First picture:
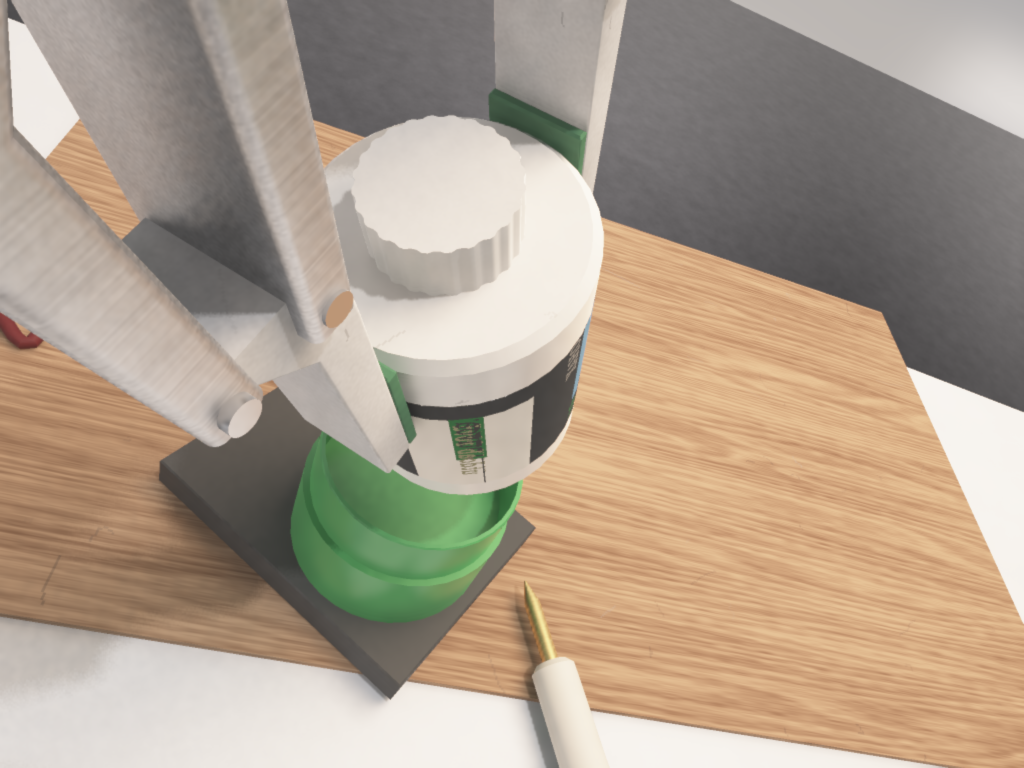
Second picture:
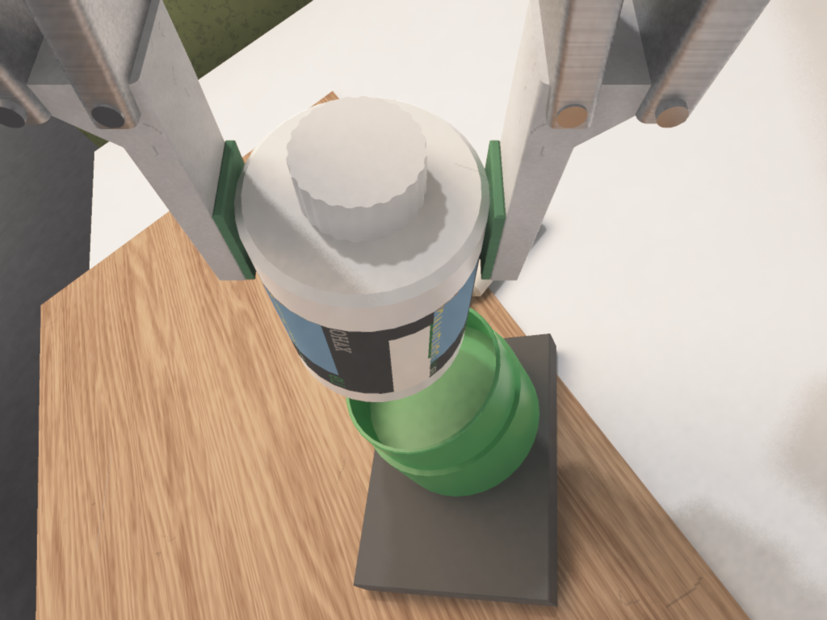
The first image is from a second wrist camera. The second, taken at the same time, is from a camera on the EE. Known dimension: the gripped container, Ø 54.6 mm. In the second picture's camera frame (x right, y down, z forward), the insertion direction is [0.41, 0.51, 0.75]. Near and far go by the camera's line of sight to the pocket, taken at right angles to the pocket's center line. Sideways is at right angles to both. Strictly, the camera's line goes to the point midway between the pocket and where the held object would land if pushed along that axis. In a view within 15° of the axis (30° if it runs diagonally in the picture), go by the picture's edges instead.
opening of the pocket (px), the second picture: [418, 371]
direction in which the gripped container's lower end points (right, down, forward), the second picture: [0.00, 0.42, 0.91]
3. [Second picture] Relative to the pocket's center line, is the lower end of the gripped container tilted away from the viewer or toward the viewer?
away
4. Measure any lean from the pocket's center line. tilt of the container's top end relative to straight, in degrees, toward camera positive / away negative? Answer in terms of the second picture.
+22°
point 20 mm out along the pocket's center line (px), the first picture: [446, 413]
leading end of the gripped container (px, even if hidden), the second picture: [379, 320]
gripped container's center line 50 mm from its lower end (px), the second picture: [368, 236]
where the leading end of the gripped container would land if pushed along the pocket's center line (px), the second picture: [418, 363]
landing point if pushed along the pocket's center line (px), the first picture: [434, 460]
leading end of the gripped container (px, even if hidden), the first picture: [467, 394]
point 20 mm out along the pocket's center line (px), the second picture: [394, 345]
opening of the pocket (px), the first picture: [426, 454]
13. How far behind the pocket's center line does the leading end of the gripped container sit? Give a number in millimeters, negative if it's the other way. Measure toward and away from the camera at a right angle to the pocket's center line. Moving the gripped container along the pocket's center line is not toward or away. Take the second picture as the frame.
2.3
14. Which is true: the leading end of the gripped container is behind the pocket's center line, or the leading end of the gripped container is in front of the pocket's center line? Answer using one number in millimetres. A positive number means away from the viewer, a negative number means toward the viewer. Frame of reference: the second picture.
2.3
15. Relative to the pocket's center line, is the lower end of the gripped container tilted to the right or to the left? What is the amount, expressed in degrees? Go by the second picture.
left, 13 deg
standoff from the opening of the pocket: 31.3 mm
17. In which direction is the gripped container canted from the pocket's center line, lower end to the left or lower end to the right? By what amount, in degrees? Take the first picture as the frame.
right, 14 deg
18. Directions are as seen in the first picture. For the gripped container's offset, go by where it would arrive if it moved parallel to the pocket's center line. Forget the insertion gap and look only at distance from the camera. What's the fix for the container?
Move it away from the camera.
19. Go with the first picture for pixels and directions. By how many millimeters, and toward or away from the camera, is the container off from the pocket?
0.6 mm toward the camera.
